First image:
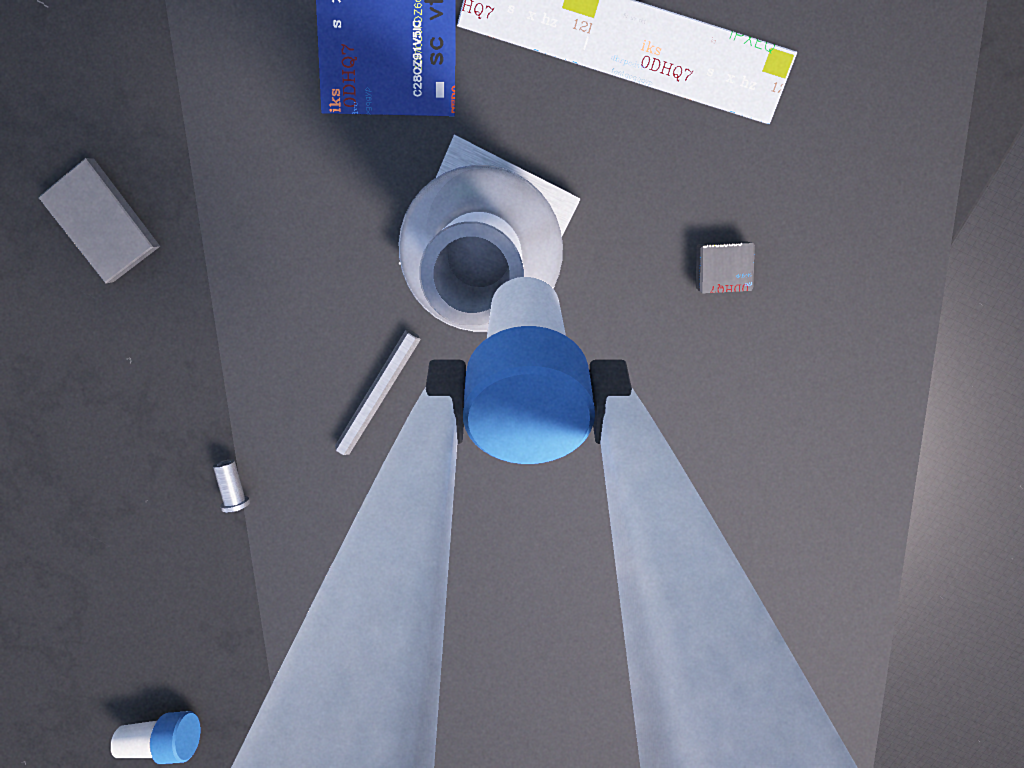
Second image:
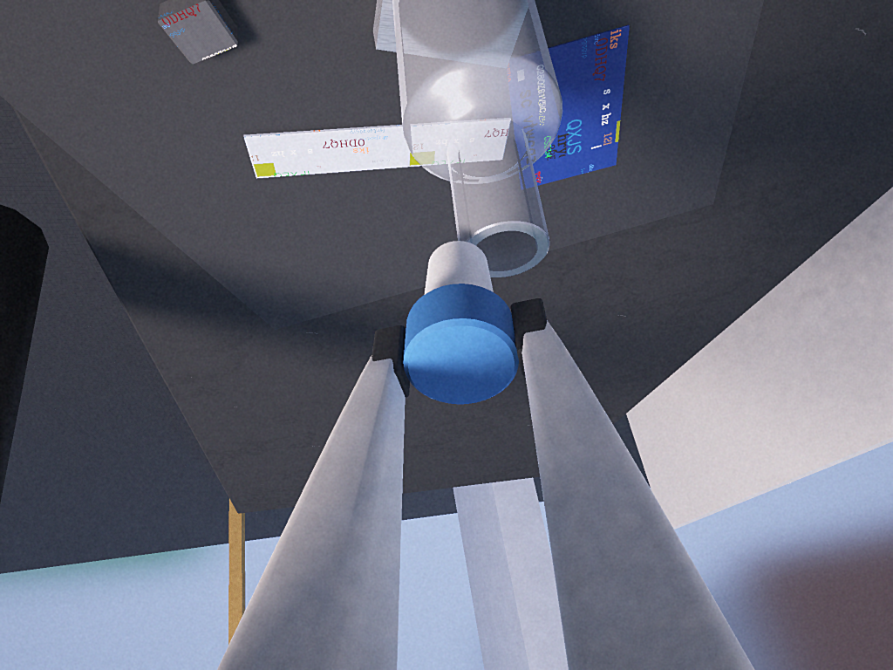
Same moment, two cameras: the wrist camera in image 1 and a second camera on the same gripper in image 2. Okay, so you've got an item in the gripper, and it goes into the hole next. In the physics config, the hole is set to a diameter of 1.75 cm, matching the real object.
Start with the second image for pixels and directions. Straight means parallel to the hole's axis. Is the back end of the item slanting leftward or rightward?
It slants leftward.

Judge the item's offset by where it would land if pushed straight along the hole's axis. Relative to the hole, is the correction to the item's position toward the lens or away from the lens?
Away from the lens

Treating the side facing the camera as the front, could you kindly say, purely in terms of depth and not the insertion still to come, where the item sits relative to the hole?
In front of it

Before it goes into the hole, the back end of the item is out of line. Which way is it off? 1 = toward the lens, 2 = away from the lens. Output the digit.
1

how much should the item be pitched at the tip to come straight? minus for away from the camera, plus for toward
+21.8°

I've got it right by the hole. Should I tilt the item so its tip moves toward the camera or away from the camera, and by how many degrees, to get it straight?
Tip toward the camera, 21.8°

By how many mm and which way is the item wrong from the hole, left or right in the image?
13 mm left
